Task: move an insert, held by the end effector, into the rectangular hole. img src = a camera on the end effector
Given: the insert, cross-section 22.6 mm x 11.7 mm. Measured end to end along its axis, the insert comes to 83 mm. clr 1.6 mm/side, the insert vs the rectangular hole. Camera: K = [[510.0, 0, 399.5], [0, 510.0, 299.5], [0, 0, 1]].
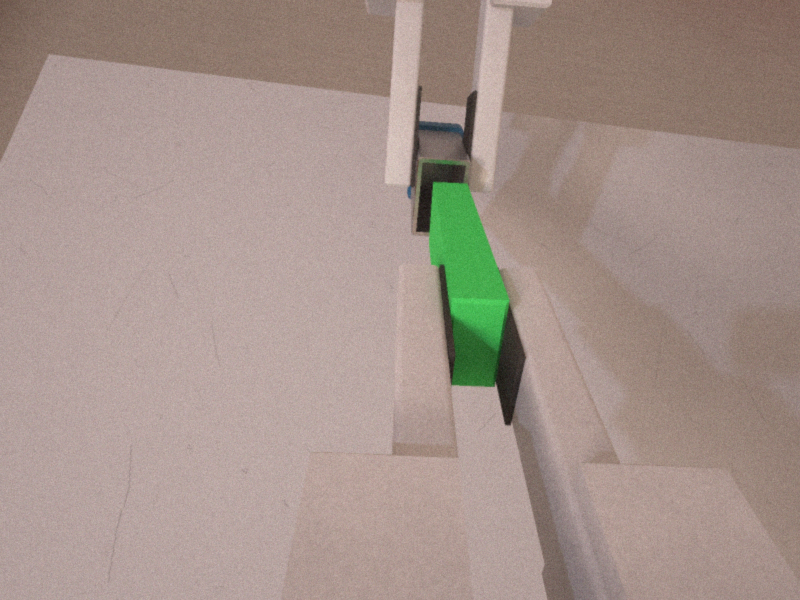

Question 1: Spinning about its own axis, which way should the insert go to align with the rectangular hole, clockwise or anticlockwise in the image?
It should go clockwise.
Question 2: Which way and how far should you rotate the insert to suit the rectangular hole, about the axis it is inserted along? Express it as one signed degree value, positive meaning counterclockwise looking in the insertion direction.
-2°
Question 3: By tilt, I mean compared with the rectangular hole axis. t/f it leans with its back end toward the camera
true
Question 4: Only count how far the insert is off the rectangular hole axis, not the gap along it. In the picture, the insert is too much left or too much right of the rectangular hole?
Too much right
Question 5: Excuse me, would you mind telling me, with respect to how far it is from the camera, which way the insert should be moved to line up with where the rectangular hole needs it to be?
Nearer the camera
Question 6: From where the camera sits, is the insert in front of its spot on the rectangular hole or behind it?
behind
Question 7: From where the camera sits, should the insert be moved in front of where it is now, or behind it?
in front
